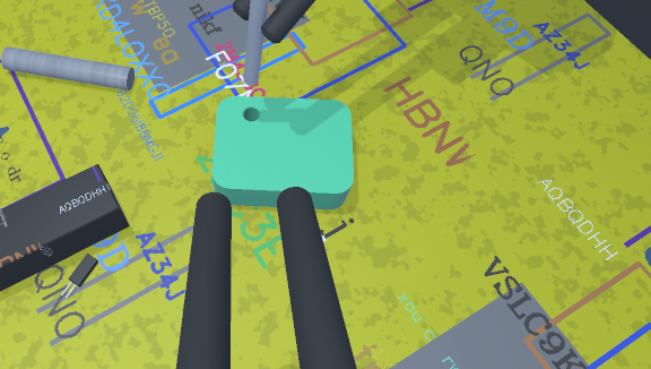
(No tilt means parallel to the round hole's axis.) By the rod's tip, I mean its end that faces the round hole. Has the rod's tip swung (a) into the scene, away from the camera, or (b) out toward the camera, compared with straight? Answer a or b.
b
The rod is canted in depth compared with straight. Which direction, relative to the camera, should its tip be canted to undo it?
Away from the camera
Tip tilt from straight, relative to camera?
4° toward the camera.
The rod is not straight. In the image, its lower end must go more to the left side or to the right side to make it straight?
right
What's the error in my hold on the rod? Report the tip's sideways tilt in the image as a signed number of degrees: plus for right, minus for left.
-3°
